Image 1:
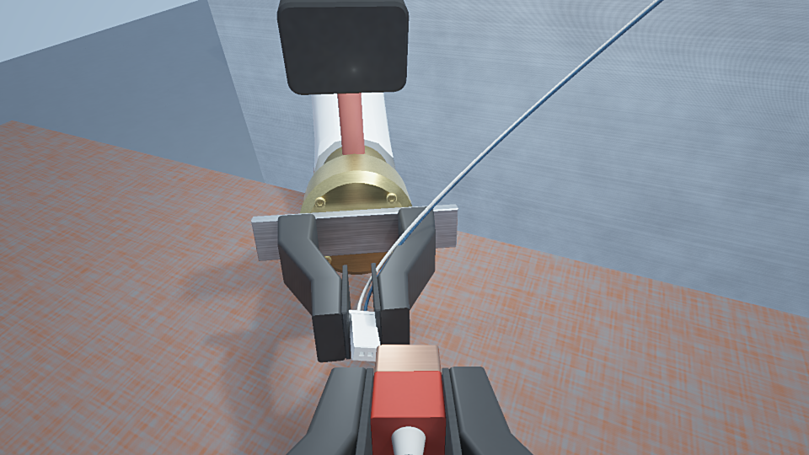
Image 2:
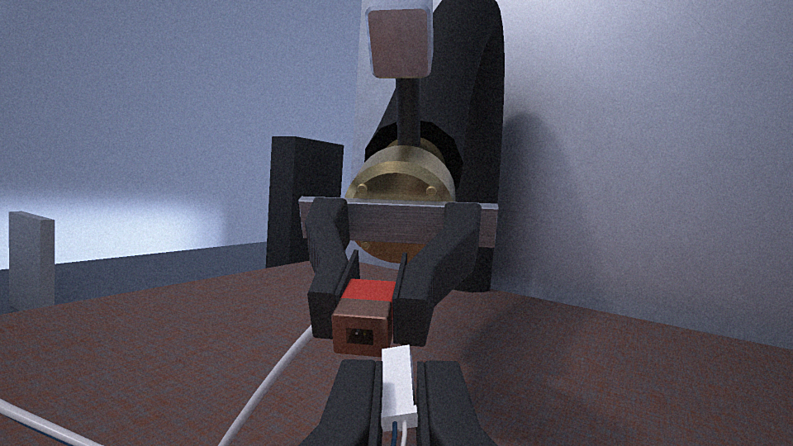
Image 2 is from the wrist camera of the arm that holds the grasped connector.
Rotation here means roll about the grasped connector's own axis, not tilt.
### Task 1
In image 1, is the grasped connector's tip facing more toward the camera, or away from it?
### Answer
toward

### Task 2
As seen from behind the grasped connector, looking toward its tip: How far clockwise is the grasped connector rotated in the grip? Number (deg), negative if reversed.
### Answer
-11.2

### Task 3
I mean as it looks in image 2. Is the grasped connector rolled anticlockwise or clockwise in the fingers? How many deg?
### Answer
anticlockwise, 11.2°
